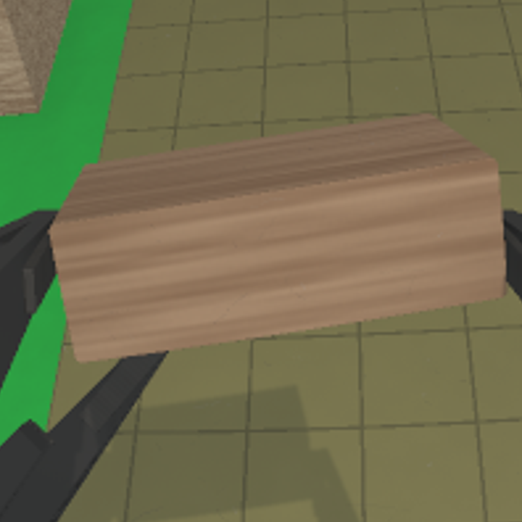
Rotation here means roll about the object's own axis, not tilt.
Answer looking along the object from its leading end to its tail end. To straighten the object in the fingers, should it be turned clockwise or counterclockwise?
Counterclockwise
